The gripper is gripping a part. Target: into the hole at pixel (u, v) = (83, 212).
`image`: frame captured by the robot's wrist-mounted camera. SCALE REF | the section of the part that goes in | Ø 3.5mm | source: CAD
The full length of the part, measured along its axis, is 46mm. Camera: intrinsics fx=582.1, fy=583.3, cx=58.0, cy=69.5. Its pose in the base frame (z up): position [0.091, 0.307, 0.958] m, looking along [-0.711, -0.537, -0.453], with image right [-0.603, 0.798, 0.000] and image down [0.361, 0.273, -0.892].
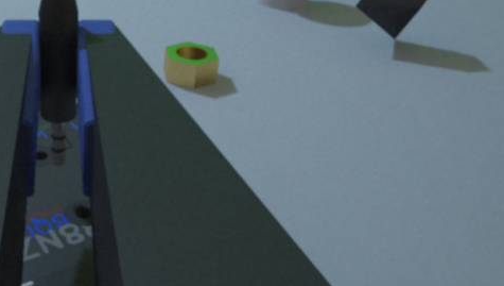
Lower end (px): (58, 163)
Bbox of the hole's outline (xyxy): [74, 207, 92, 218]
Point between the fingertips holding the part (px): (58, 50)
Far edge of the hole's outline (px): (83, 207)
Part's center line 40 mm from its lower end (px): (58, 7)
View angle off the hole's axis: 49 deg
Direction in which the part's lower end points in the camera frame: [0.00, 0.89, 0.45]
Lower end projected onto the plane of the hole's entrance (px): (58, 190)
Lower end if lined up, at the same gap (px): (84, 184)
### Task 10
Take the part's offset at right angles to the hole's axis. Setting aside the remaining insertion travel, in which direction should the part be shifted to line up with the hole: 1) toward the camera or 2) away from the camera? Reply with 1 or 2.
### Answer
1
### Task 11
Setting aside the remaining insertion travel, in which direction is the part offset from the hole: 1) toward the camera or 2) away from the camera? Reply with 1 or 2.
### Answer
2
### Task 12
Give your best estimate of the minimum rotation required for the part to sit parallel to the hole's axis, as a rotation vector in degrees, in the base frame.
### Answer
[0, 0, 0]
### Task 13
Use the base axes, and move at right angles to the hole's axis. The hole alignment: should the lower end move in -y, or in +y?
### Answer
+y
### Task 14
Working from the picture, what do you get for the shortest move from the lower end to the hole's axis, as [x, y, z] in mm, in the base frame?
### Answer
[3.1, 9.7, 0.0]
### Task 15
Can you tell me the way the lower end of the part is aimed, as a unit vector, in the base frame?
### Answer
[0.00, 0.00, -1.00]
